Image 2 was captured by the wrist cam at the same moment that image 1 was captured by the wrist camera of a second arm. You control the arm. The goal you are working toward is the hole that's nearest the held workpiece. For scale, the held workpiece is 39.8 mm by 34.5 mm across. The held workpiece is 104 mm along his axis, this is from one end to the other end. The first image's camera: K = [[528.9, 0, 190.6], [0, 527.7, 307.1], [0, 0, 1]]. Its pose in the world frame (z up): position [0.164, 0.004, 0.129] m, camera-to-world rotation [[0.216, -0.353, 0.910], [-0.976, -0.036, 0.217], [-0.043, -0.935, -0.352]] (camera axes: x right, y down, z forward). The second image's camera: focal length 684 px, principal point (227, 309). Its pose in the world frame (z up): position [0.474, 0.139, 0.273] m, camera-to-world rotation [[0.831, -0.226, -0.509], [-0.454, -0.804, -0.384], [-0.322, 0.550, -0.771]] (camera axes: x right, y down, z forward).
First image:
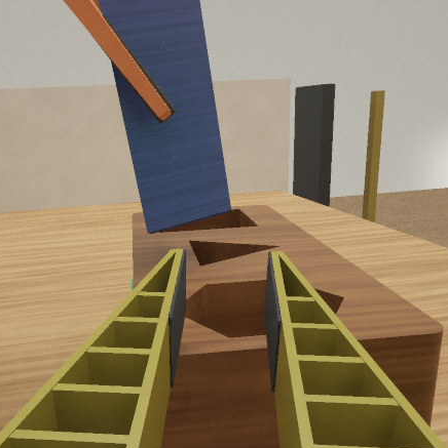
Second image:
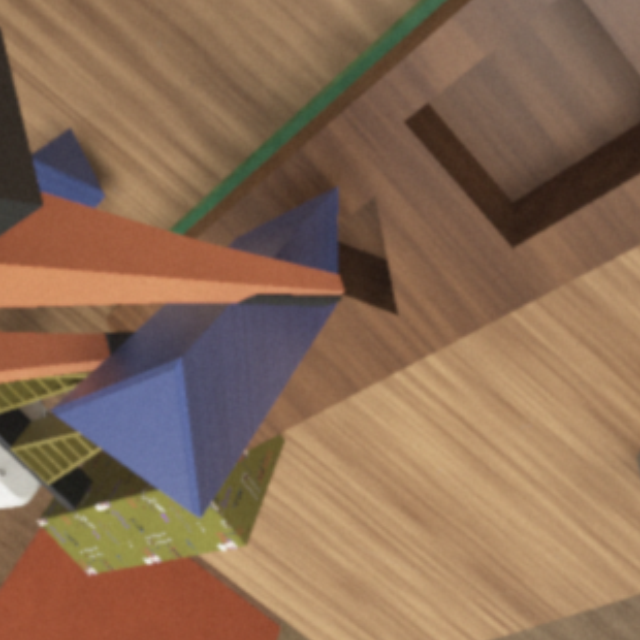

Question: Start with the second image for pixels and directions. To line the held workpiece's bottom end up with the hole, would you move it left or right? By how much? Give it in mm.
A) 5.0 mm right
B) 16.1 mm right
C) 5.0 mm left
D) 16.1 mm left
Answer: B

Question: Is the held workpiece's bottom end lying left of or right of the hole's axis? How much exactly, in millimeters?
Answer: Left, 16.1 mm
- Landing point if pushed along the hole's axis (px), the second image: (314, 222)
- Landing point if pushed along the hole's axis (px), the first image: (181, 252)
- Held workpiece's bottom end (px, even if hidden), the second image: (304, 242)

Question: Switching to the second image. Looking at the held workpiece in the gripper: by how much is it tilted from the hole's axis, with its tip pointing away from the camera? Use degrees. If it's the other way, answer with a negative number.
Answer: 3.7

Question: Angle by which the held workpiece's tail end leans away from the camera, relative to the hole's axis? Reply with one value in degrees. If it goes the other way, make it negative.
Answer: -3.7
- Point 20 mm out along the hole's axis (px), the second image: (337, 293)

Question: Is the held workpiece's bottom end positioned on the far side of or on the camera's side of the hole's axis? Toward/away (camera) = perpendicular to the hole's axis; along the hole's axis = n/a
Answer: Camera's side

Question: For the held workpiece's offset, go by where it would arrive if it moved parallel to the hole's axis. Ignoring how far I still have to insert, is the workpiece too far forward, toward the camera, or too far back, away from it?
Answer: It's too far forward.
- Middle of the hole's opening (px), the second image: (348, 262)
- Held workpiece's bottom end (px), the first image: (180, 220)
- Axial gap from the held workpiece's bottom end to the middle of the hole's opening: 14.5 mm

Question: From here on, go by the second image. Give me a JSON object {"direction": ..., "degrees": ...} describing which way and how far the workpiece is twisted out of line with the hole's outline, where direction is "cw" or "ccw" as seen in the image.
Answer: {"direction": "cw", "degrees": 10.5}

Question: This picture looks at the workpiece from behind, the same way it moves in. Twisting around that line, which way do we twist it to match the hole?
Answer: Counterclockwise.
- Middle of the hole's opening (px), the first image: (223, 250)
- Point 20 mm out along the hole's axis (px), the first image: (222, 205)
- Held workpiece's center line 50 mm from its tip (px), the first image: (157, 100)
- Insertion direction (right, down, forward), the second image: [0.32, -0.55, 0.77]

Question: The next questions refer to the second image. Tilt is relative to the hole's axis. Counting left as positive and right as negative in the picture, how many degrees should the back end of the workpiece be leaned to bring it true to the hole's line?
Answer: -6.7°
